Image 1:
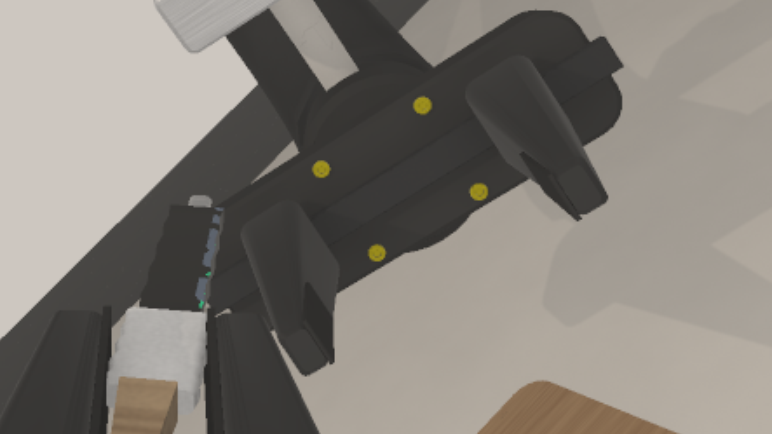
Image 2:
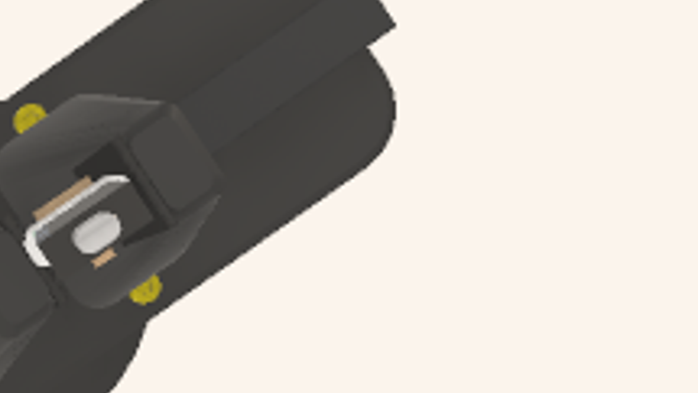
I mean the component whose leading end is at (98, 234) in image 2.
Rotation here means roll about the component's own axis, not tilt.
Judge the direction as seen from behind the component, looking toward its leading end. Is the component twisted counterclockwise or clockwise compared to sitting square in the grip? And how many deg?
counterclockwise, 1°

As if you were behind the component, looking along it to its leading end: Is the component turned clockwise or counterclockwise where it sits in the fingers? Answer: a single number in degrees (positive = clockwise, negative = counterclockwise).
-1
